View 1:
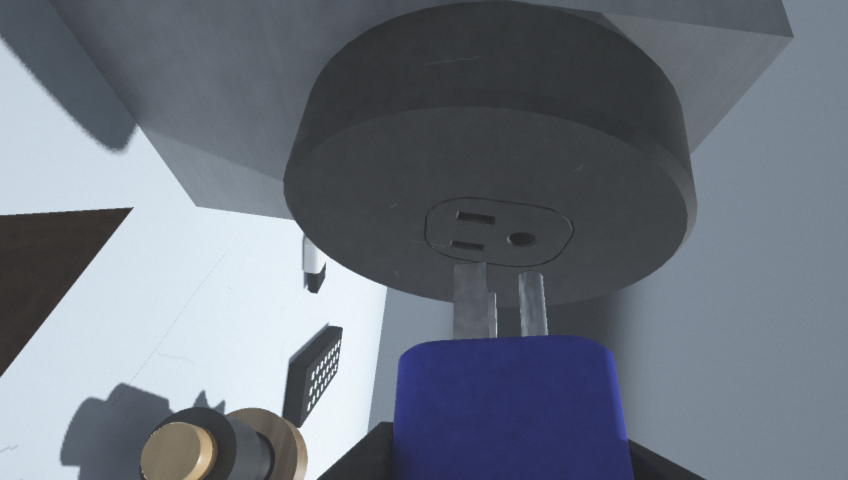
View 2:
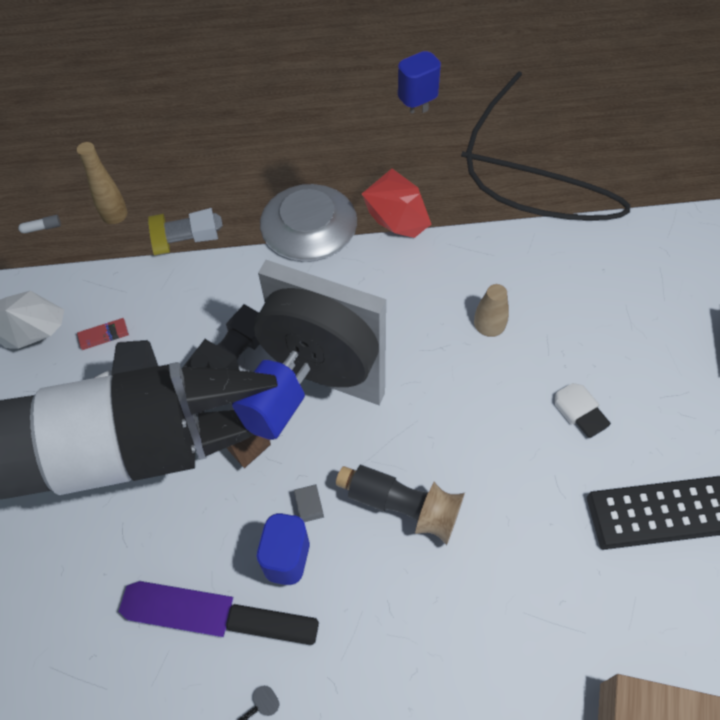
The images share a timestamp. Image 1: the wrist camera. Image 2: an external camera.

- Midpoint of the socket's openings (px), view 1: (495, 236)
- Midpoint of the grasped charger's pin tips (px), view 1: (500, 276)
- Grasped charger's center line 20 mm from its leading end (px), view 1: (504, 373)
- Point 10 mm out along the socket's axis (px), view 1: (492, 278)
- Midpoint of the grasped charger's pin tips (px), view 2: (297, 358)
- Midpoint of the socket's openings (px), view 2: (304, 348)
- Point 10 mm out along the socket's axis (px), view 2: (298, 360)
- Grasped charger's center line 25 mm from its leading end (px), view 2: (278, 386)
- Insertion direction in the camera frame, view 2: [0.38, -0.80, 0.46]
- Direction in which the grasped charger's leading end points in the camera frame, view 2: [0.47, -0.73, 0.50]
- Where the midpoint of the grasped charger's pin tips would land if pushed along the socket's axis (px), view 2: (303, 347)
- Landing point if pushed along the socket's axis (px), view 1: (503, 236)
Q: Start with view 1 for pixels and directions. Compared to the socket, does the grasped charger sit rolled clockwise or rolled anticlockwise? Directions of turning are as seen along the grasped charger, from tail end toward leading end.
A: Anticlockwise
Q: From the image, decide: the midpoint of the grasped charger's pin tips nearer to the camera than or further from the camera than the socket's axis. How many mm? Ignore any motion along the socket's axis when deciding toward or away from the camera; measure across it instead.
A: 0 mm
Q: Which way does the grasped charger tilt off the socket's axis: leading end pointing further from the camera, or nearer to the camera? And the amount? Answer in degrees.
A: 5° further
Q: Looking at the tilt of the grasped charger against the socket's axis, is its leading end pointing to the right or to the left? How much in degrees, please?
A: 5° left
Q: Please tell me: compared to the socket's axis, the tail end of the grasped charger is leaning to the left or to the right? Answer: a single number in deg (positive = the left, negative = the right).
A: -5
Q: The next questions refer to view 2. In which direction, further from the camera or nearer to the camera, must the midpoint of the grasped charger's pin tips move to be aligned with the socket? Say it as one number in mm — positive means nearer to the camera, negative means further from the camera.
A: -1
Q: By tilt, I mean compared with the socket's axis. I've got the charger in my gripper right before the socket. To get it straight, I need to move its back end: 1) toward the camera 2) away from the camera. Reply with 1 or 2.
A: 2
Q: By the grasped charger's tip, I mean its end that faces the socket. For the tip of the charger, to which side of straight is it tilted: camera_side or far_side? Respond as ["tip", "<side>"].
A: ["tip", "far_side"]
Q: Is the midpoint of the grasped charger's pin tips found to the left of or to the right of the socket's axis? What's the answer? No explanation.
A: Left
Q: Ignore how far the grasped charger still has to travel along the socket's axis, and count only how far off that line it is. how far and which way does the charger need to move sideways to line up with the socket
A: 1 mm right
